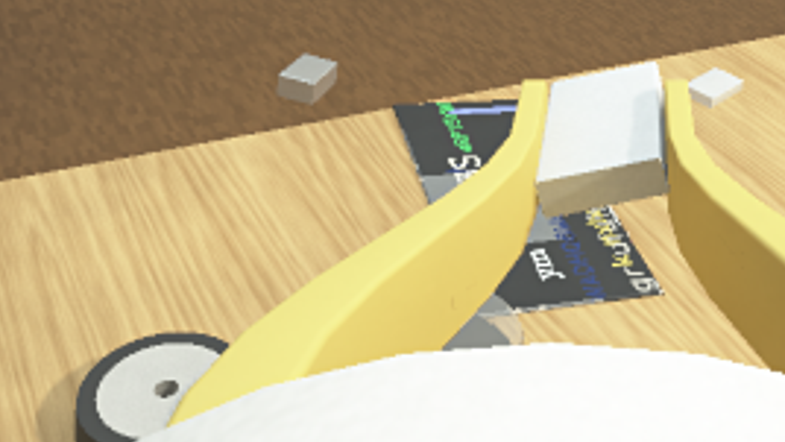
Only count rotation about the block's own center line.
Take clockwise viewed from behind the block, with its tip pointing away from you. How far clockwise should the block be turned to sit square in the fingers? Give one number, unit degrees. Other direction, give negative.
13
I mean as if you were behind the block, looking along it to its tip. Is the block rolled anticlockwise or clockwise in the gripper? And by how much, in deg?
anticlockwise, 13°
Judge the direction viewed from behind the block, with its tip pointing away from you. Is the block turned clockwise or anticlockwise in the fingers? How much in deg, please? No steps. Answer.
anticlockwise, 13°
